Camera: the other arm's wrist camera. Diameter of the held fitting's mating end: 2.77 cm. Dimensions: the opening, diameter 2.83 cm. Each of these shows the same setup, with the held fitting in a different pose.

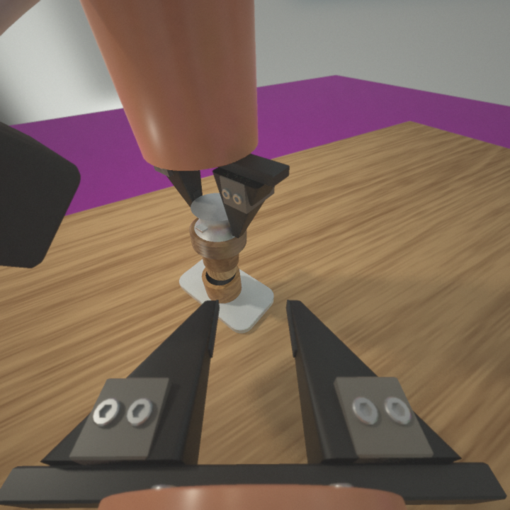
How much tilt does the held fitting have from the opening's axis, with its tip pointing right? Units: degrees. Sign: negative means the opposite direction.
-5
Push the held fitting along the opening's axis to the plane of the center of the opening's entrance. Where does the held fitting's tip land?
(223, 274)

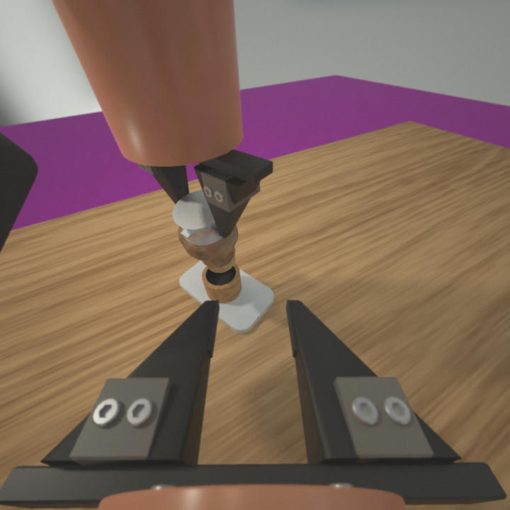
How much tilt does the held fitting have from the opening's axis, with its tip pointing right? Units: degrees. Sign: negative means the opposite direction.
7
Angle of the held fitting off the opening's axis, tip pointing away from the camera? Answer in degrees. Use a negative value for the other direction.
10
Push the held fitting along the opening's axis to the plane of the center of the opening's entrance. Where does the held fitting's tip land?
(223, 269)

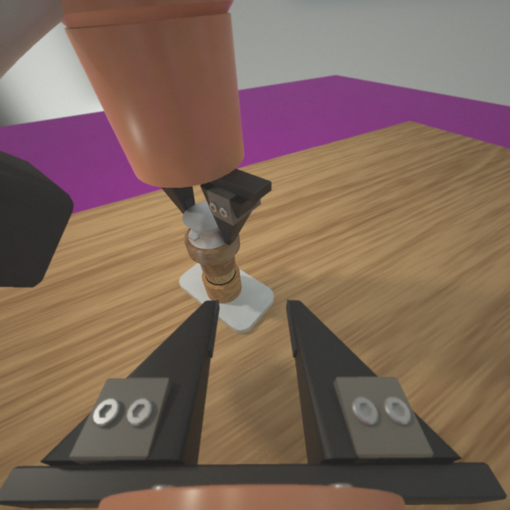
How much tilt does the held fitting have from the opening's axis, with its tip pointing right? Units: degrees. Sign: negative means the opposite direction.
0
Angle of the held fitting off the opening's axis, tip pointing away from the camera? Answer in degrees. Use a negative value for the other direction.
0
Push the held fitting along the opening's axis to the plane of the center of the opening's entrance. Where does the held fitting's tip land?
(220, 273)

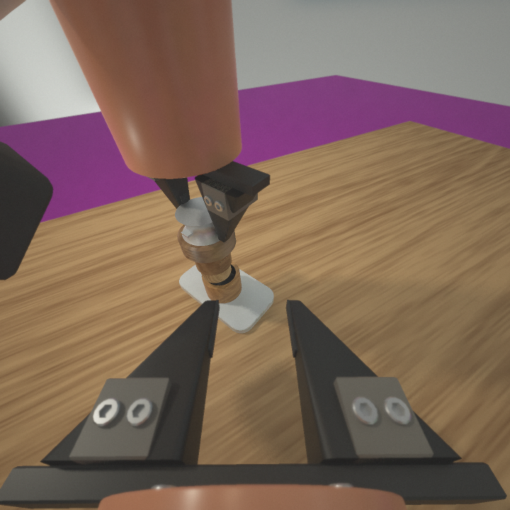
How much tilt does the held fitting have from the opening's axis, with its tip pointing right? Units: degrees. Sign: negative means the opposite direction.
0
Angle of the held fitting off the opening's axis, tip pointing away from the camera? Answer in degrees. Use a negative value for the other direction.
-1
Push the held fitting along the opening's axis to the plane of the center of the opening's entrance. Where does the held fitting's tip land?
(217, 275)
